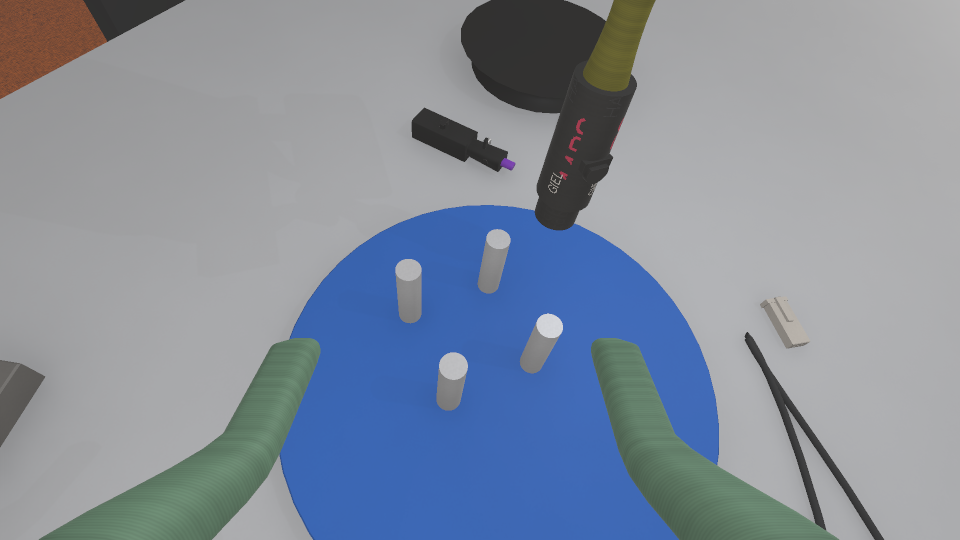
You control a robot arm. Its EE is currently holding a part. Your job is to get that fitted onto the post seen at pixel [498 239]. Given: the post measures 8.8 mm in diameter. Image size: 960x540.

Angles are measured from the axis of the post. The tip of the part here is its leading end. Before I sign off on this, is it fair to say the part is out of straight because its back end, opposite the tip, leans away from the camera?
Yes
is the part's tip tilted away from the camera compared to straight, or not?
no
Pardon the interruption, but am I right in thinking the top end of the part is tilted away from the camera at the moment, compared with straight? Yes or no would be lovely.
Yes
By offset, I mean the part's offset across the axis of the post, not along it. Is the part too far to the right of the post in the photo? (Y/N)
Y
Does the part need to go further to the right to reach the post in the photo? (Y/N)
N
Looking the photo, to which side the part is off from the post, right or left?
Right
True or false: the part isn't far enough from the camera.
False
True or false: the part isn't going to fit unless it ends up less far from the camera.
True
